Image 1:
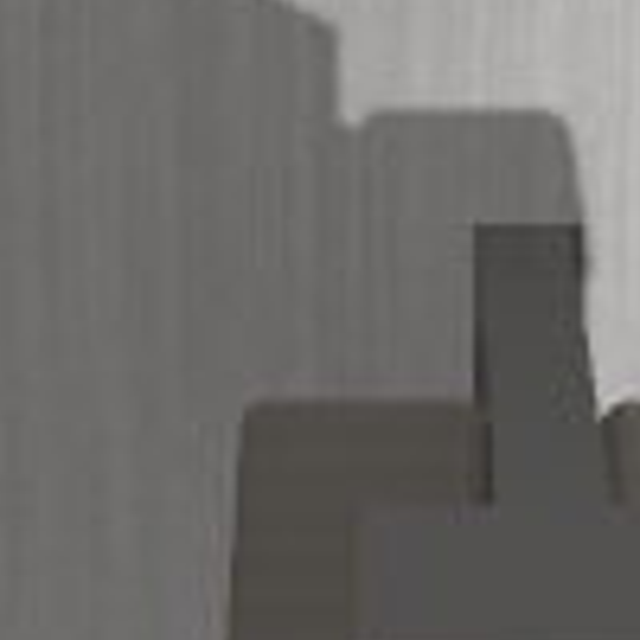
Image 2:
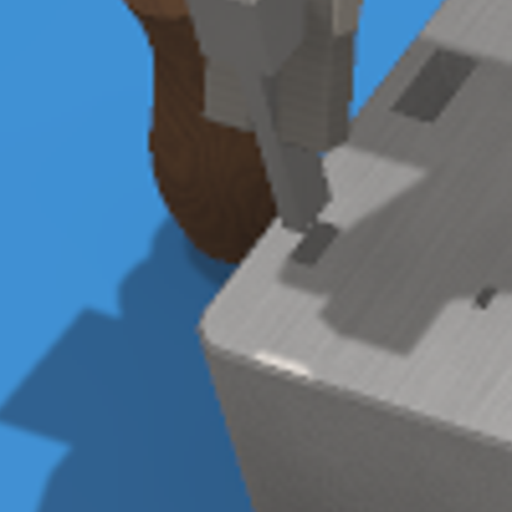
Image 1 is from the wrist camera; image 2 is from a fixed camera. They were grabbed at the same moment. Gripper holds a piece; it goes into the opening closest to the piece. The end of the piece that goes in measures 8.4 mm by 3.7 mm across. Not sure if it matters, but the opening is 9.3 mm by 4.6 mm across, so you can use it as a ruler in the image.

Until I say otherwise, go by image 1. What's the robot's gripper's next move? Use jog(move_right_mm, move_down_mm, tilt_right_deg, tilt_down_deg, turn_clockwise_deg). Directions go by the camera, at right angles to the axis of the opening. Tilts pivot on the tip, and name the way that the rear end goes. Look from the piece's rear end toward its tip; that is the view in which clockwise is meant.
jog(0.0, -0.2, -1, 0, 0)
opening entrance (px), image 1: (529, 332)
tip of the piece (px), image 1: (531, 378)
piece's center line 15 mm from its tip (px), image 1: (540, 487)
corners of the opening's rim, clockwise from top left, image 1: (475, 224), (584, 225), (583, 439), (474, 439)
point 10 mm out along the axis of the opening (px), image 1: (532, 396)
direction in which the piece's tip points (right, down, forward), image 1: [0.00, -0.14, 0.99]
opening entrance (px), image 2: (314, 243)
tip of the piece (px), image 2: (307, 213)
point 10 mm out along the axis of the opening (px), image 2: (302, 198)
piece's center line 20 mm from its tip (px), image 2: (281, 119)
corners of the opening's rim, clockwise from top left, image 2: (317, 219), (343, 227), (312, 267), (286, 259)
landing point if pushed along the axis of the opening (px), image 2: (315, 242)
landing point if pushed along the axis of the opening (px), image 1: (529, 338)
